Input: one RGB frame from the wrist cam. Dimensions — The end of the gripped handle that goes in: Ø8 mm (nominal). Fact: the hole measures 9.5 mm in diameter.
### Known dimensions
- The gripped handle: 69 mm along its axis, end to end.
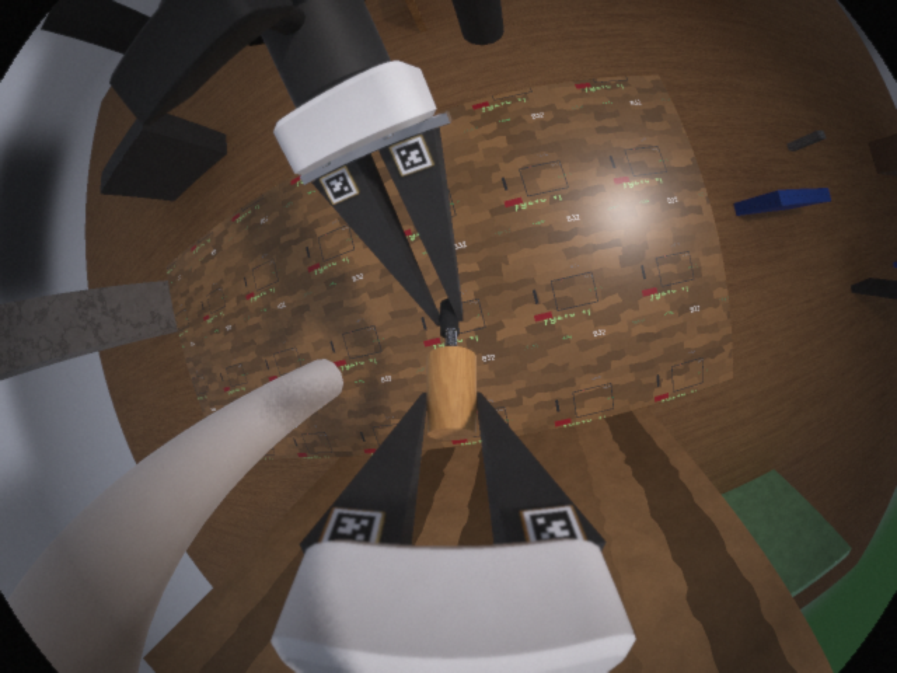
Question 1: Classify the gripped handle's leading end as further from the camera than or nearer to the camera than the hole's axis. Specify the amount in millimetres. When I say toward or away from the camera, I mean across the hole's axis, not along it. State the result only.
3.8 mm nearer
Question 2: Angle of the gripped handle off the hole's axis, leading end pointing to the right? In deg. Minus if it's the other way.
0
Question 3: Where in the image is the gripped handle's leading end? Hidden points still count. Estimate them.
(450, 331)
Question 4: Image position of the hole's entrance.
(449, 333)
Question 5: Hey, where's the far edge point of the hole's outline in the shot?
(449, 337)
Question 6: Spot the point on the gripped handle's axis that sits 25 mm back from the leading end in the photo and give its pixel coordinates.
(451, 365)
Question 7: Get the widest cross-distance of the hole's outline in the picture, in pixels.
14
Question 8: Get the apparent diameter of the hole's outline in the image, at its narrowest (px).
8
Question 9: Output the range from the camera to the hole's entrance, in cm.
21.3 cm
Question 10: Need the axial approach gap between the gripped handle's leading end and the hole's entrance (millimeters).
0.2
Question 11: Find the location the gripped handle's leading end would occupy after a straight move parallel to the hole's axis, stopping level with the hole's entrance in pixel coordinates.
(450, 330)
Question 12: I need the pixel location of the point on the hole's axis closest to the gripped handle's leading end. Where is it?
(449, 334)
